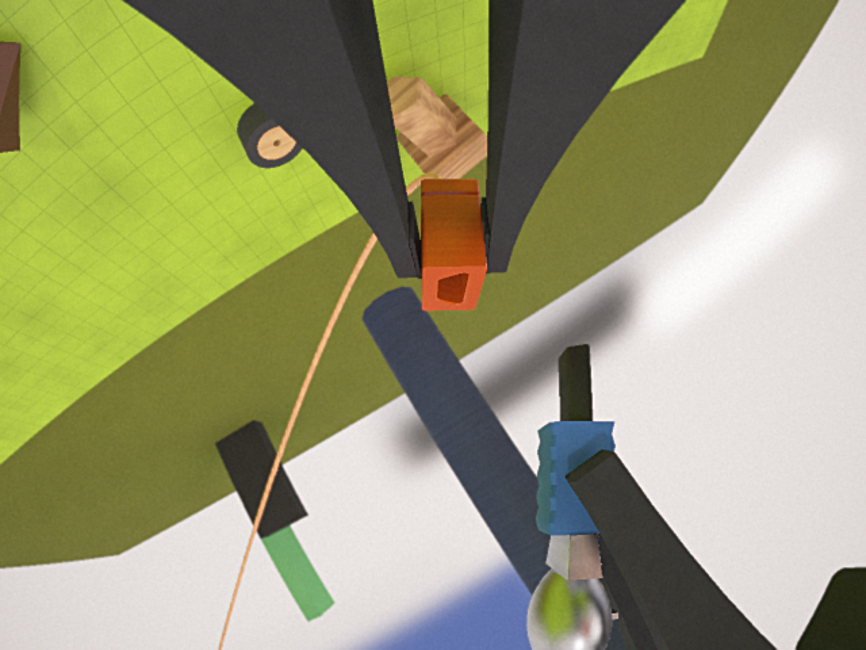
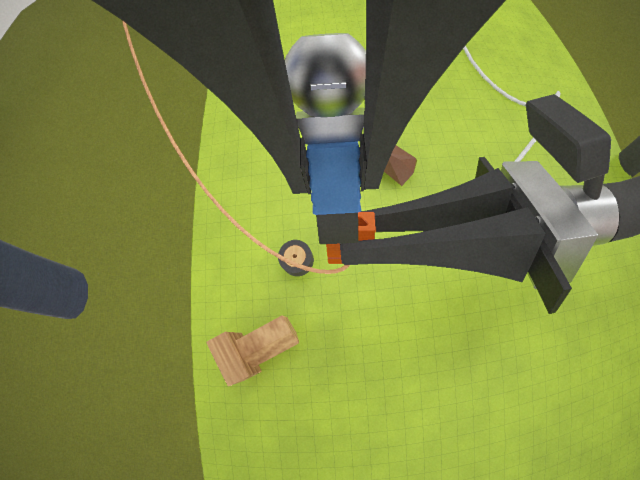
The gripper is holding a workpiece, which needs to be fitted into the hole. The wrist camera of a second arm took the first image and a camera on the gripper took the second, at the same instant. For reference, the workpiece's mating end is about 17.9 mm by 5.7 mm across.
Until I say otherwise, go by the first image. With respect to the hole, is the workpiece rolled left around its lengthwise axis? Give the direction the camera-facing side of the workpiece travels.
yes
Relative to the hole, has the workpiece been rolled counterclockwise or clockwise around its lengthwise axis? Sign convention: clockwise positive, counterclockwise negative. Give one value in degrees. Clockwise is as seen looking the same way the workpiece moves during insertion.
-4
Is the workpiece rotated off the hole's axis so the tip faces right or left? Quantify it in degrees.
5° right
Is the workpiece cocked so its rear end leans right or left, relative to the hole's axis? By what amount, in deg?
5° left
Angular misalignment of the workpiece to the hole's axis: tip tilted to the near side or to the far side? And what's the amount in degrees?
1° to the far side
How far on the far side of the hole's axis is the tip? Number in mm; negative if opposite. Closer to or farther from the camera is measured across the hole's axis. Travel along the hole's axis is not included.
+12.0
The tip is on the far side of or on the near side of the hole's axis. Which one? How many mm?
12.0 mm to the far side
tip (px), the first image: (571, 352)
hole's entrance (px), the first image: (451, 290)
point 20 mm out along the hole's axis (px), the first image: (455, 361)
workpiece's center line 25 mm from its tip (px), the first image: (574, 442)
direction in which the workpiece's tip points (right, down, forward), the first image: [0.05, -0.94, 0.35]
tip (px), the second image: (338, 239)
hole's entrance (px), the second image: (350, 221)
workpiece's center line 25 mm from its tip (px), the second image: (335, 193)
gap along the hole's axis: 17.5 mm
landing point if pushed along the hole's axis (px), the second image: (340, 265)
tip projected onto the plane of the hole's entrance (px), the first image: (563, 295)
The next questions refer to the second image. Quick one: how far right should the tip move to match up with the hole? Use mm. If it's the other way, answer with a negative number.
+6.2
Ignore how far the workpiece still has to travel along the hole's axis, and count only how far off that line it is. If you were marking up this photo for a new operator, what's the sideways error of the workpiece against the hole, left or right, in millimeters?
Left, 6.2 mm
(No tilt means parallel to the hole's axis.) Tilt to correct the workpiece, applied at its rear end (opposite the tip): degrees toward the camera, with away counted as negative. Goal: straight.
5°
